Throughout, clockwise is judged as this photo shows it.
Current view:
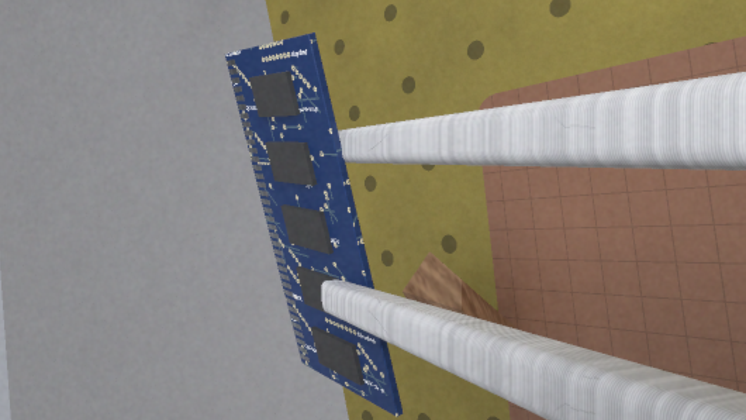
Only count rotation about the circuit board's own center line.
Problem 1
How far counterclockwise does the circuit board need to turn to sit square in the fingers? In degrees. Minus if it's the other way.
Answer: -17

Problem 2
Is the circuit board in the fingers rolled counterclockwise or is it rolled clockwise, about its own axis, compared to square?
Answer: Counterclockwise
